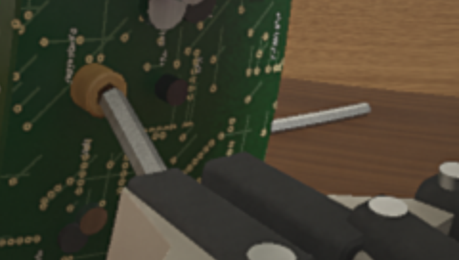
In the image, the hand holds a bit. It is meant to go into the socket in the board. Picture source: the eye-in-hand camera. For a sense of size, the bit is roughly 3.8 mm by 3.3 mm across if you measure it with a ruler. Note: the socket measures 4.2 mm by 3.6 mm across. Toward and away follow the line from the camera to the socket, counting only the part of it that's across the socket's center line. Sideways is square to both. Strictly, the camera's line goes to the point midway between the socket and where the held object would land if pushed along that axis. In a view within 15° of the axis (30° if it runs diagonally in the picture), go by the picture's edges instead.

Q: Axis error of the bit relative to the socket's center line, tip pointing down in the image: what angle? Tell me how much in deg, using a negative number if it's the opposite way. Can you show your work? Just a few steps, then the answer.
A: Tip at [110, 96]
10 mm back along its center line: [136, 144]
If it were straight, that would be at [145, 118]
The difference has a component of 27.1 px down in the image
At about 7.53 px/mm, that's 27.1 / 7.53 = 3.6 mm
Its rear end leans asin(3.6 / 10) = 21° that way, so its tip points up in the image
Answer: -21

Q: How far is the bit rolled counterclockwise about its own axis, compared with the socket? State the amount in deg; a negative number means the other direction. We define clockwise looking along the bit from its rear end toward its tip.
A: 1

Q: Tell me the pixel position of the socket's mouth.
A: [107, 95]

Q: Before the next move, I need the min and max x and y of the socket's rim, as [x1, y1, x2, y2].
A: [96, 82, 118, 108]

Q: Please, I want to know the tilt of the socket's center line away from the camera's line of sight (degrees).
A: 36

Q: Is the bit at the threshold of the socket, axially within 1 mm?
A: yes

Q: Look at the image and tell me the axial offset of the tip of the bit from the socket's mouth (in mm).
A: 0.8

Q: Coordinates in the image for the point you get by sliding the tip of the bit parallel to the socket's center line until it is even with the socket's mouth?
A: [107, 95]
